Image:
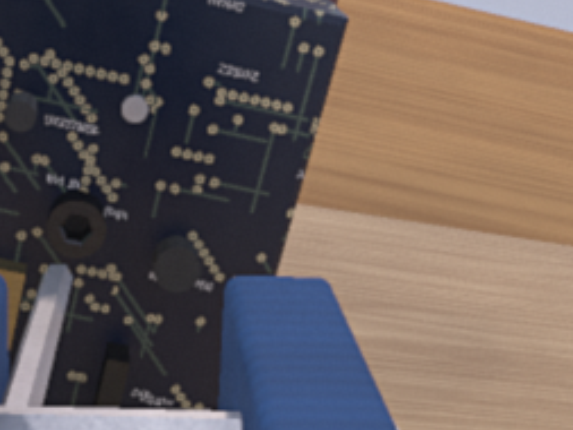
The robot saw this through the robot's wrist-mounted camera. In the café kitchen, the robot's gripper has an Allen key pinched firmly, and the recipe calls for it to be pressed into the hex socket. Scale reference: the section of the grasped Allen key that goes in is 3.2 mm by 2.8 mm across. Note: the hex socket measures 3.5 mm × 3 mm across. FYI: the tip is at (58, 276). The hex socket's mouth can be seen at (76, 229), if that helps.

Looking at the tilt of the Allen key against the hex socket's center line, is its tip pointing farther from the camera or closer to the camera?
Farther
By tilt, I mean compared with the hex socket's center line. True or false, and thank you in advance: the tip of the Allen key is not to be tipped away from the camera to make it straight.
True
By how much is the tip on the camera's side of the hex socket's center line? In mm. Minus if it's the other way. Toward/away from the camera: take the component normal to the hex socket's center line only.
-1
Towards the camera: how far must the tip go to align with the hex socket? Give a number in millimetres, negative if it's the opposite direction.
1
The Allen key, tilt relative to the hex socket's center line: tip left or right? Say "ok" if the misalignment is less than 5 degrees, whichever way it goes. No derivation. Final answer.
ok
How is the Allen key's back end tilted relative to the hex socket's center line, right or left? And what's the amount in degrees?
Left, 2 degrees
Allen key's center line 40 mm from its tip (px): (24, 394)
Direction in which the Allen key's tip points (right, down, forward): [0.01, -0.29, 0.96]
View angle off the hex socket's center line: 18 degrees
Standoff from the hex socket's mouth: 13 mm
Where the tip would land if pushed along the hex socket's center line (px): (61, 238)
